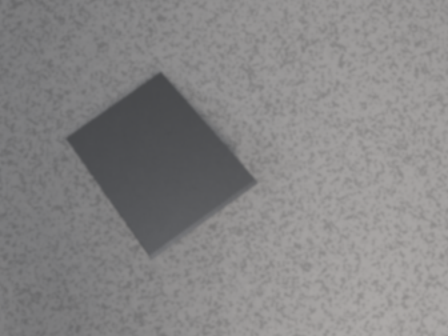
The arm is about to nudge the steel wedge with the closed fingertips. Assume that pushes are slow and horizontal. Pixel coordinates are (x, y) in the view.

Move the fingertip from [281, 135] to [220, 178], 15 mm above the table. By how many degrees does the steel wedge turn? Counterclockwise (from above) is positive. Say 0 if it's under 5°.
-20
